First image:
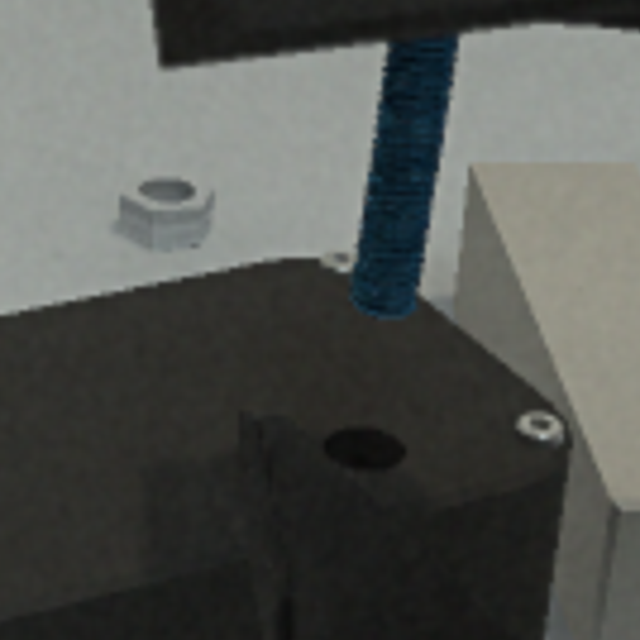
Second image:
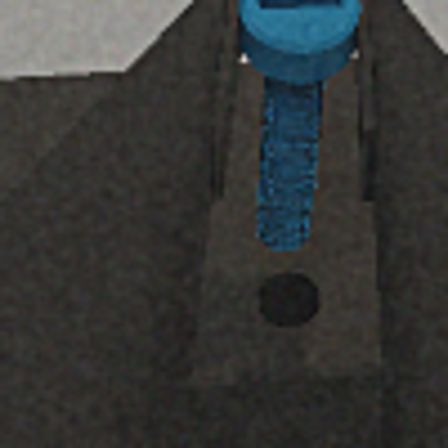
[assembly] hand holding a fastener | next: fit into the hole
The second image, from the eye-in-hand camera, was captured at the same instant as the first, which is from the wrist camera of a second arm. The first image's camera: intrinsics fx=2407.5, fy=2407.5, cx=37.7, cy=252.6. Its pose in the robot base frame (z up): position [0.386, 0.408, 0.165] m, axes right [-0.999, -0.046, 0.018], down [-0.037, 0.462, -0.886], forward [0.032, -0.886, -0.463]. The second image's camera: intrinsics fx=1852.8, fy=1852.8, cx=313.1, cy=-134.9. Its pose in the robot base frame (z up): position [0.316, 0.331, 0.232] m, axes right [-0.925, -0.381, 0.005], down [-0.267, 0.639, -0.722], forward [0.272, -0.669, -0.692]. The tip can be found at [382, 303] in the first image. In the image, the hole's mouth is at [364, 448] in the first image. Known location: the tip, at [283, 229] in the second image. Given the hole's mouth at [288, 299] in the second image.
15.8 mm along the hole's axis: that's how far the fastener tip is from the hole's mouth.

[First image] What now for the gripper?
Tilt the fastener's top 3° to the left, pivoting on its tip. Shift the fastener 1.6 mm further from the camera. Then push it straight in.
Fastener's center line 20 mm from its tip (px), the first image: [415, 92]
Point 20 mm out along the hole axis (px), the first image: [383, 252]
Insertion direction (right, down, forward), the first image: [-0.02, 0.89, 0.46]
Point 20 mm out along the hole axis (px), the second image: [287, 194]
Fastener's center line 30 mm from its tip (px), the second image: [296, 53]
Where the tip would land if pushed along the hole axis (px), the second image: [284, 310]
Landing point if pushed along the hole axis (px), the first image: [367, 458]
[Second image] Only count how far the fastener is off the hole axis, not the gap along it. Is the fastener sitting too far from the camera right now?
No
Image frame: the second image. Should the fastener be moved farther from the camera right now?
Yes
